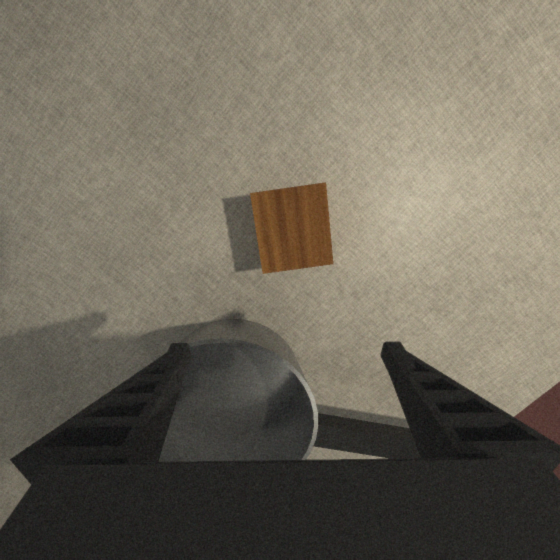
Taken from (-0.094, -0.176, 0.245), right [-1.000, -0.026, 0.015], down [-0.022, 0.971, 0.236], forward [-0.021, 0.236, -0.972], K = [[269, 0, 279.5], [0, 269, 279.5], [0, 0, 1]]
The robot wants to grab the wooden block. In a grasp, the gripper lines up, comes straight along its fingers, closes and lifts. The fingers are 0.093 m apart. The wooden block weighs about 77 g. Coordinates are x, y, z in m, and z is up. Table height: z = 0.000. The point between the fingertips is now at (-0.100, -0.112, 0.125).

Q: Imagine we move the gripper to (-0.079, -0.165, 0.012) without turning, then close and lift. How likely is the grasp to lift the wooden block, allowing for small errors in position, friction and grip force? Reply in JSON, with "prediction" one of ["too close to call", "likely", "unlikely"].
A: {"prediction": "unlikely"}
